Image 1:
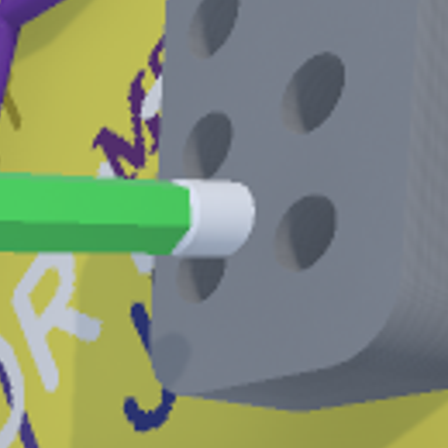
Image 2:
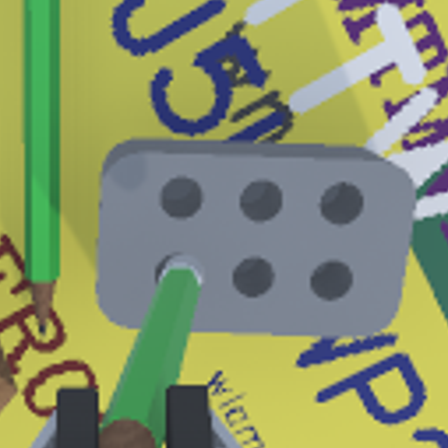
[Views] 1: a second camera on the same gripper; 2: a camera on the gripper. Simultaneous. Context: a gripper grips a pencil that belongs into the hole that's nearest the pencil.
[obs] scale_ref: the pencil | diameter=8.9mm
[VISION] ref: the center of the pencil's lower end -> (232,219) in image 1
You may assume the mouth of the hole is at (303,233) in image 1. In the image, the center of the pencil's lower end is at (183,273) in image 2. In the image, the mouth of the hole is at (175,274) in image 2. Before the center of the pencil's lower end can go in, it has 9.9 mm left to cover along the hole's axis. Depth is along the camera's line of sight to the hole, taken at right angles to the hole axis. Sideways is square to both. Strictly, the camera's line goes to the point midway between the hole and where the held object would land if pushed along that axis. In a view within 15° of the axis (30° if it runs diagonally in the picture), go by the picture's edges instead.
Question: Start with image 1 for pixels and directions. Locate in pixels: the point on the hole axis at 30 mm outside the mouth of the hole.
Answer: (128,186)
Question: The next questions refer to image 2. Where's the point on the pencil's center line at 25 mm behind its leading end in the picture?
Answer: (173,303)
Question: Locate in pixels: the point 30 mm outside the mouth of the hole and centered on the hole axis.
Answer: (186,313)
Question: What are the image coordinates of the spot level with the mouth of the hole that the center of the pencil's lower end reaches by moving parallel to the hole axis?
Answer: (180,262)
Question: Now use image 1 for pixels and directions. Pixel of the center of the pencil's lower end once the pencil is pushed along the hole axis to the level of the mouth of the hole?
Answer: (285,233)
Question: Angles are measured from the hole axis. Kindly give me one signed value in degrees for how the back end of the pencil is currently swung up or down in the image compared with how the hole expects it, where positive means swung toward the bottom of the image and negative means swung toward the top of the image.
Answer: +8°
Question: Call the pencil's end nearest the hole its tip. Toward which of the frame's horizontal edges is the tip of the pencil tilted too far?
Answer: Toward the top edge
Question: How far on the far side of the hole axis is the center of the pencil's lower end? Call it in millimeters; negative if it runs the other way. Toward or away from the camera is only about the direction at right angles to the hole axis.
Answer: 3.0
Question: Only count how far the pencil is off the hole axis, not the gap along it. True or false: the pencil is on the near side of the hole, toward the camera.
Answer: False
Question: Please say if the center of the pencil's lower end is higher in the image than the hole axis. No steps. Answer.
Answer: no
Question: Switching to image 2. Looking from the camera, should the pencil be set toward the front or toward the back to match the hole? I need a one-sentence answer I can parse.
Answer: It should be set toward the back.
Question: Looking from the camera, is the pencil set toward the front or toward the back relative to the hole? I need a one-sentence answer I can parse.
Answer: It is set toward the front.
